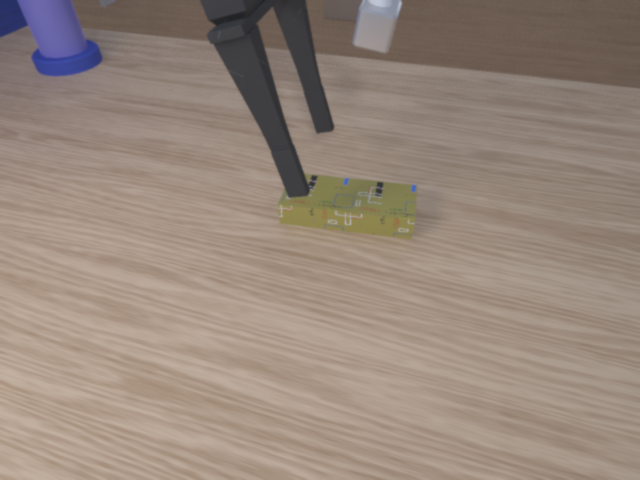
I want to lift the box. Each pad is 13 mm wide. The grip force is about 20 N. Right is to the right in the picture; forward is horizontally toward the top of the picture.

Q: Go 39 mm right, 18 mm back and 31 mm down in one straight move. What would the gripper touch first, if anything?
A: Nothing
